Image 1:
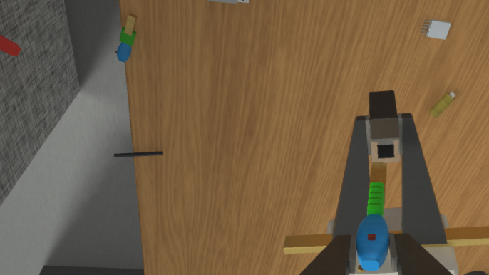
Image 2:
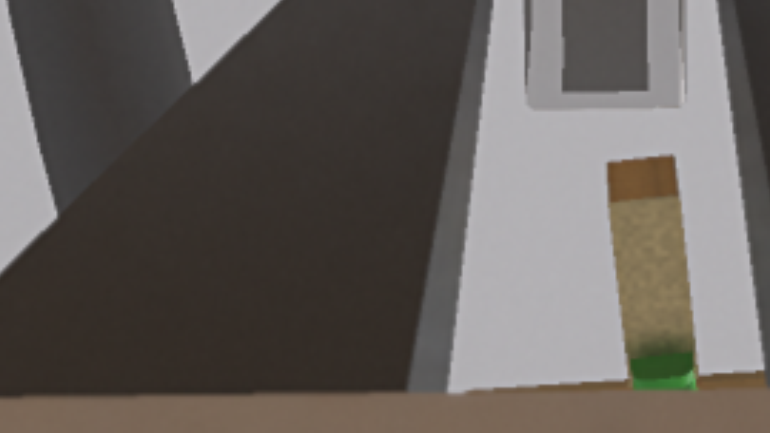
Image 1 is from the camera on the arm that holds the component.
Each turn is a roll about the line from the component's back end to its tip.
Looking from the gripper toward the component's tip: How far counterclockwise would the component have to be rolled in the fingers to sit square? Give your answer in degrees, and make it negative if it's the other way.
-0.1
